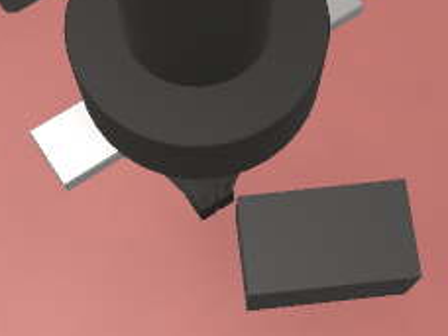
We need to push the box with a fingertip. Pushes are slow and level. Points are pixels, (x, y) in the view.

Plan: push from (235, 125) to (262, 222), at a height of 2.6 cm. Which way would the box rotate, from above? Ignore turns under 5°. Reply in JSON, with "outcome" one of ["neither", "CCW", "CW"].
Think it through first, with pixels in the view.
In the view, it goes mostly down.
The center of mass is at (323, 246). Projected to the push's height, it's at (326, 240).
The push's line passes left of the center of mass.
Pushing down, left of the center of mass, turns it counterclockwise.
Answer: {"outcome": "CCW"}
